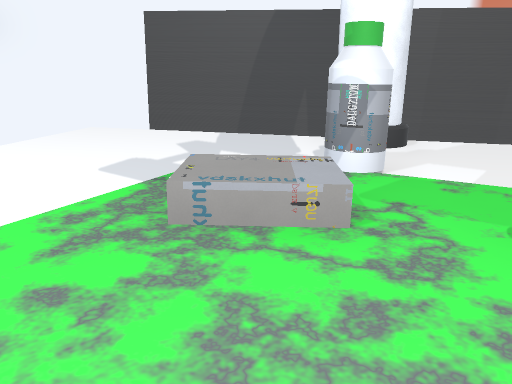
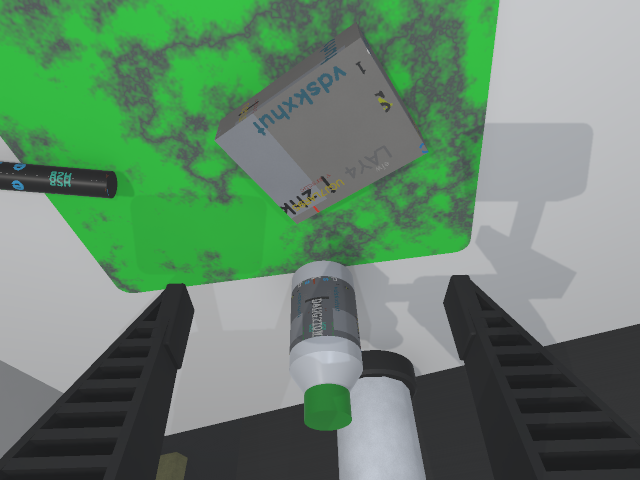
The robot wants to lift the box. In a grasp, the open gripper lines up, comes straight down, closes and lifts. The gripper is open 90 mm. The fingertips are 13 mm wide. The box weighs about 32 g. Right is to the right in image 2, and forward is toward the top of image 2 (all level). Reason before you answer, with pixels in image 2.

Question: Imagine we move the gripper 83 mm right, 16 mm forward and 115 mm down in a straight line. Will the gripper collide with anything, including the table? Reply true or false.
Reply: Path of the gripper's tip: (318, 293) to (471, 98)
Height above the table: 118 mm to 2 mm
After 121 mm, a finger hits the box at (353, 109).
Answer: true
